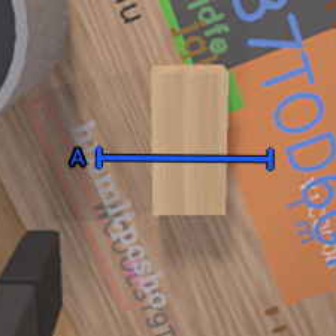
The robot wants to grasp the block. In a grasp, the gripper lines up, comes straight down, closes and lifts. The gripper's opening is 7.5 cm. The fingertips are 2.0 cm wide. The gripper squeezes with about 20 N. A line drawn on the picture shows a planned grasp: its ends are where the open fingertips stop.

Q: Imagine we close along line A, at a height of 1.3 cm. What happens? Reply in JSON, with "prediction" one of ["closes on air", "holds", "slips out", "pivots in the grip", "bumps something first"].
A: {"prediction": "holds"}
